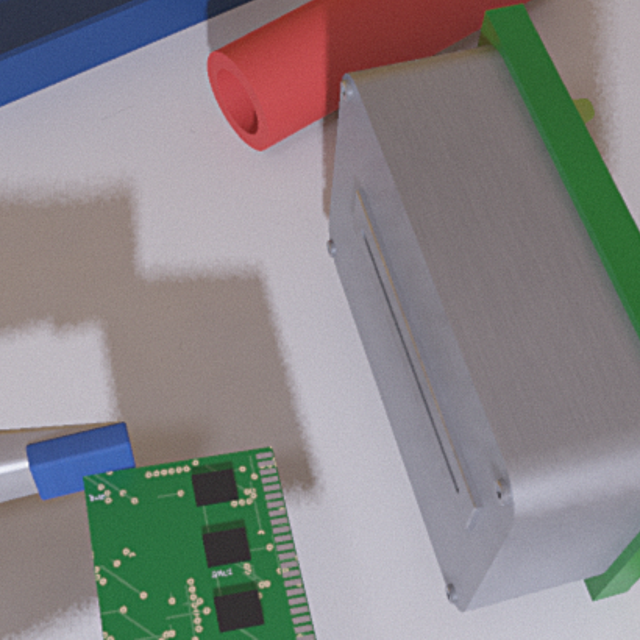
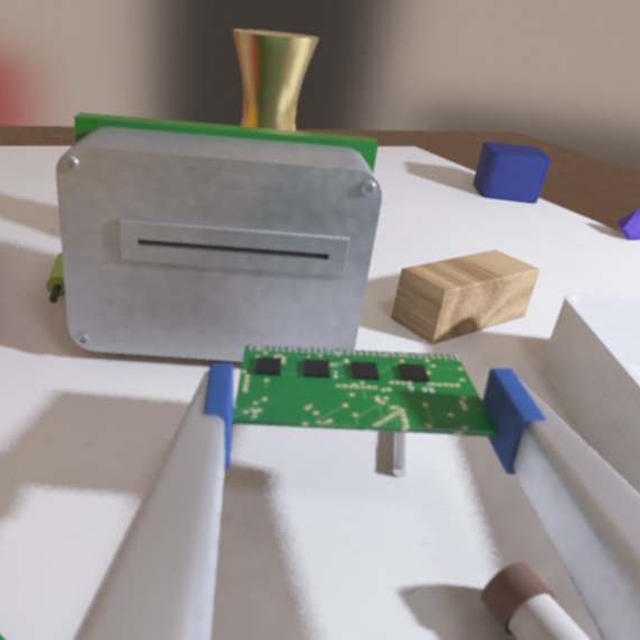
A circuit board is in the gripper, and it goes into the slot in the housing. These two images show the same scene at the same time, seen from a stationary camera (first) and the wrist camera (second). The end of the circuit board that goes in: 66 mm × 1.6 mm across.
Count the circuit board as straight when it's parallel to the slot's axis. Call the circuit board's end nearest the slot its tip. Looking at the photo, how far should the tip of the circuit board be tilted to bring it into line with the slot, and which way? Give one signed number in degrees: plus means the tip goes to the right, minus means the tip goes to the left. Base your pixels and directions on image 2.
-3°

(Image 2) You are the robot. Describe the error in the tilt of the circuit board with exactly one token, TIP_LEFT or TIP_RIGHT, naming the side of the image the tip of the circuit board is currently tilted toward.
TIP_RIGHT

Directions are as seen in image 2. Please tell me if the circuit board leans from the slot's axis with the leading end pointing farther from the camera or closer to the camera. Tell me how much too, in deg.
5° farther

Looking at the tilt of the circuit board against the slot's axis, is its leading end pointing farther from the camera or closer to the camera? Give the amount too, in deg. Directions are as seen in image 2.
5° farther

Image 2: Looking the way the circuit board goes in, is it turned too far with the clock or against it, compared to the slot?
Against it

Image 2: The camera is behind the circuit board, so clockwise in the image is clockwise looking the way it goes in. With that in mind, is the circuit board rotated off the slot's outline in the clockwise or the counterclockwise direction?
It's rotated off in the counterclockwise direction.

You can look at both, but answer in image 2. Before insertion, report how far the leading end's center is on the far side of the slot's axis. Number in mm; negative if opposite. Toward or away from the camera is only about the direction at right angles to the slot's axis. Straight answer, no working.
24

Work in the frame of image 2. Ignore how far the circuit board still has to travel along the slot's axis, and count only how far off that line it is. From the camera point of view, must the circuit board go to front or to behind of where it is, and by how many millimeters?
To front, 24 mm

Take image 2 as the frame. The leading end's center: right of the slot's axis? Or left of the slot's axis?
Right

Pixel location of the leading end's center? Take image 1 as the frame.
(304, 586)

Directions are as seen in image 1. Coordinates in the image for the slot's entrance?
(407, 352)

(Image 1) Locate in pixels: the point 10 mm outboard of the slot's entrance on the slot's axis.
(363, 362)

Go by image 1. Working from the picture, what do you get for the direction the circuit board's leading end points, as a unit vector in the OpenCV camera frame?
[0.97, -0.12, 0.19]

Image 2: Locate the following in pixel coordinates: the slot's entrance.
(233, 249)

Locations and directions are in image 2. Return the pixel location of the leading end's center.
(350, 351)

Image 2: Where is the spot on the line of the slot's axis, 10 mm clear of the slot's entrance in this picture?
(232, 260)

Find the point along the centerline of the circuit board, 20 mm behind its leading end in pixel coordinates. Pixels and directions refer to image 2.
(355, 383)

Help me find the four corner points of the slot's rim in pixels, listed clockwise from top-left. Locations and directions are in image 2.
(139, 239), (327, 253), (326, 259), (139, 245)

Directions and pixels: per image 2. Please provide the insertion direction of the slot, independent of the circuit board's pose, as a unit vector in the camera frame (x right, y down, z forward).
[0.00, -0.47, 0.88]

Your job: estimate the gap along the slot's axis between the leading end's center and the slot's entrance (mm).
34

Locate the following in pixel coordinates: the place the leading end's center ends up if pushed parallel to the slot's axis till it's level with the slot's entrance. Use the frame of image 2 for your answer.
(338, 302)

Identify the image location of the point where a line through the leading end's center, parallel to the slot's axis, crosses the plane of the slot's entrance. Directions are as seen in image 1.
(455, 545)
